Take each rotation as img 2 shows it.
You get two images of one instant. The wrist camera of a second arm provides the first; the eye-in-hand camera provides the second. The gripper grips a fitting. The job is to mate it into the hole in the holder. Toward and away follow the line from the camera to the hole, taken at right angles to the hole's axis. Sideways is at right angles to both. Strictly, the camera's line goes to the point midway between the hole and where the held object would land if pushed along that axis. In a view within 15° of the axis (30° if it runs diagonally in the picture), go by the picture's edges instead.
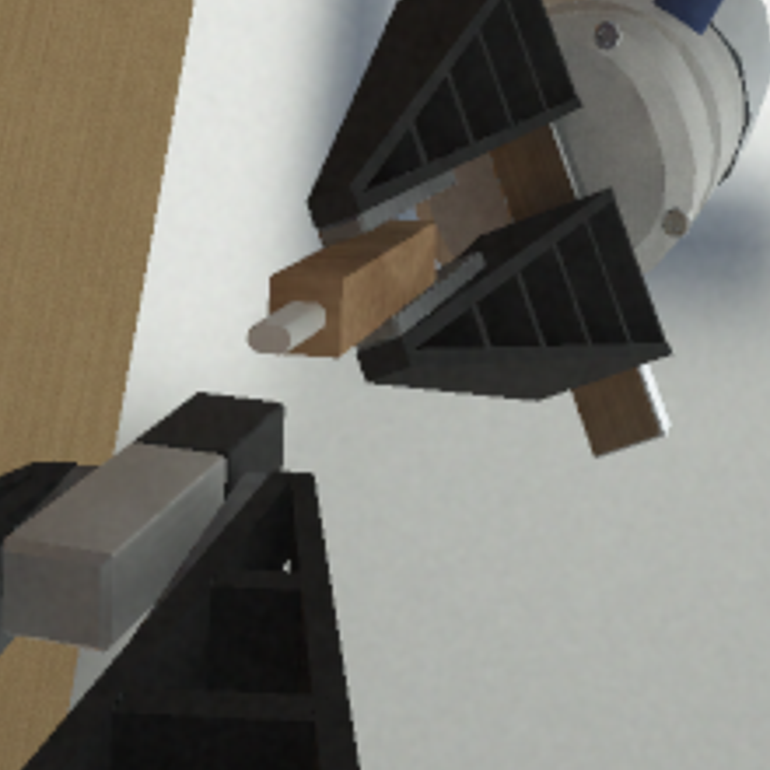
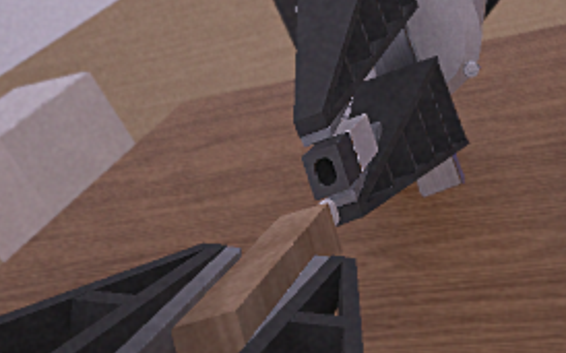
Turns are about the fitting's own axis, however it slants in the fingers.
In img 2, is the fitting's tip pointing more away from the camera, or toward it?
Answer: away

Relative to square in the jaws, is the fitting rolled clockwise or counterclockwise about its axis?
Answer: counterclockwise

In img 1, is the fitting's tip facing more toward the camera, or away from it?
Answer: toward

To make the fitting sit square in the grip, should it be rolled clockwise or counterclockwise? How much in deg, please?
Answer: 22 degrees clockwise
